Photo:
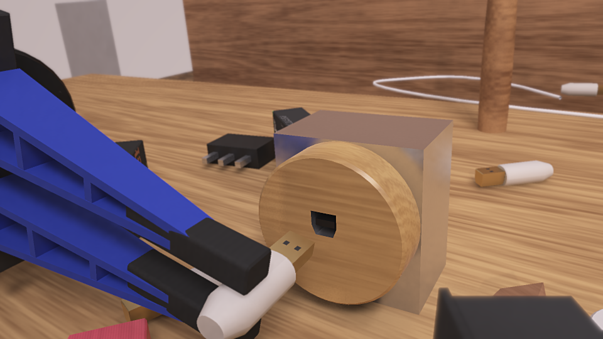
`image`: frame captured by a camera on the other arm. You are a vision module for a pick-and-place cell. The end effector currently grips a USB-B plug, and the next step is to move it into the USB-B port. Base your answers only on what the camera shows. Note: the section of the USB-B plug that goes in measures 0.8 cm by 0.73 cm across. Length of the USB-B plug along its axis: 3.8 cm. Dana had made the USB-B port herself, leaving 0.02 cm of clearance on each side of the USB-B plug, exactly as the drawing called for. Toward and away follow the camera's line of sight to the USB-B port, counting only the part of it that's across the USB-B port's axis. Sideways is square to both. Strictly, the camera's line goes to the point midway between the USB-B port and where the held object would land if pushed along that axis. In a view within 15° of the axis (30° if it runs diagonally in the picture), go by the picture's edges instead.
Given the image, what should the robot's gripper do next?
Roll the USB-B plug 14 degrees counterclockwise, as seen from its back end. Then push it straight in.
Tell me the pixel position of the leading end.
(300,246)
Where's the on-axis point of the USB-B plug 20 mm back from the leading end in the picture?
(259,284)
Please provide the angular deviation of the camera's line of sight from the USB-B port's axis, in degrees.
39
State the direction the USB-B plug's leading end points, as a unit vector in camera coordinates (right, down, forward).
[0.50, -0.34, 0.80]
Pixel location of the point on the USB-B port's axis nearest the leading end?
(300,246)
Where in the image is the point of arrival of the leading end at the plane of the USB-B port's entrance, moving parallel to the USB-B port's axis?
(324,224)
